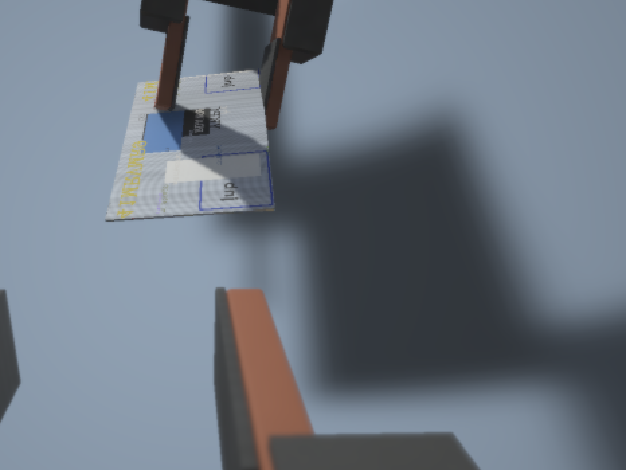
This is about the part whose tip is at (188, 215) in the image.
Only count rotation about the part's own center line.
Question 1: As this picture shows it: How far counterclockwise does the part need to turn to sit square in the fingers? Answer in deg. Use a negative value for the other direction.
-21
